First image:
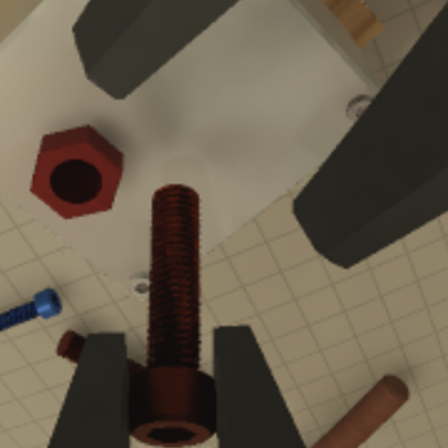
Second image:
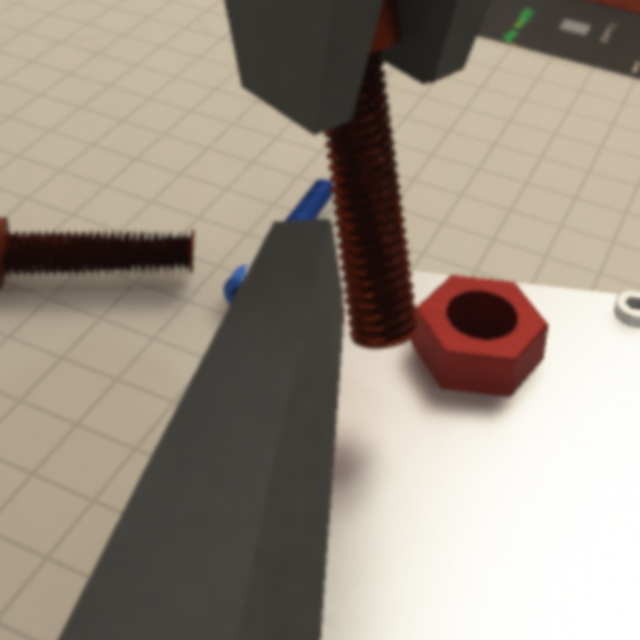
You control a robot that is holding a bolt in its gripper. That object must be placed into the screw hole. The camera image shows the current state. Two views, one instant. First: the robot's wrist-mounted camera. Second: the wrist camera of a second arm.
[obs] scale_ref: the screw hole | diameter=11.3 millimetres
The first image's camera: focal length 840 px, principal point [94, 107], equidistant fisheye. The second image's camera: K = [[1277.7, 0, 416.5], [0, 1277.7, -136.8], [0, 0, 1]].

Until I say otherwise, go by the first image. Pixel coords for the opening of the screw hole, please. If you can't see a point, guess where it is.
[76, 181]
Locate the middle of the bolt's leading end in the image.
[175, 197]
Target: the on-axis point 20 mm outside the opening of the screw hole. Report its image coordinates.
[70, 236]
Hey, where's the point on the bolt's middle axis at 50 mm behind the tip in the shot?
[171, 429]
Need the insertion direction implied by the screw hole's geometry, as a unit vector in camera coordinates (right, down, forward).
[0.04, -0.45, 0.89]
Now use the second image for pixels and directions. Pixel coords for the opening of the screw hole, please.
[482, 314]
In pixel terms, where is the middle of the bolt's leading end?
[384, 335]
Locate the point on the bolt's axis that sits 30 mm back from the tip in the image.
[357, 126]
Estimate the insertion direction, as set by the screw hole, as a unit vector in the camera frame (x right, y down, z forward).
[-0.08, 0.93, 0.35]
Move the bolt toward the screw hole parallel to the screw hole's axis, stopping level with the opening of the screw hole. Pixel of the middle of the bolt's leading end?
[380, 375]
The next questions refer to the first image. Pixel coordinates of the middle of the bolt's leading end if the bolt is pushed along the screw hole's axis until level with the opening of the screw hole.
[174, 178]
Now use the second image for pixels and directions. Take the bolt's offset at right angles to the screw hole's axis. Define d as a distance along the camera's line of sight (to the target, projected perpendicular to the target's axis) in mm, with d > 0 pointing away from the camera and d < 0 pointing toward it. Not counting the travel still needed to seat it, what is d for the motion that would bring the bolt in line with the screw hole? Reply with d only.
16
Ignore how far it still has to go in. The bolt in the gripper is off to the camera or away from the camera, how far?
To the camera, 16 mm.
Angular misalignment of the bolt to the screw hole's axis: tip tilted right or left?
right
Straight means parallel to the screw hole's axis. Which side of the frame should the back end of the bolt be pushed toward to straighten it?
Right
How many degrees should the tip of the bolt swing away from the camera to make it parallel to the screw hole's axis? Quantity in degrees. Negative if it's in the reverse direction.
16
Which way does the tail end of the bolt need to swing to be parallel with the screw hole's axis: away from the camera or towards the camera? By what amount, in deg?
towards, 16°
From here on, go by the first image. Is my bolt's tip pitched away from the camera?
No.
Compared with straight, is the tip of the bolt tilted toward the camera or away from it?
The tip is tilted 21° toward the camera.
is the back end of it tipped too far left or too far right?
left
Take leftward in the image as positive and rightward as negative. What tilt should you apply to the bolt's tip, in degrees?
2°
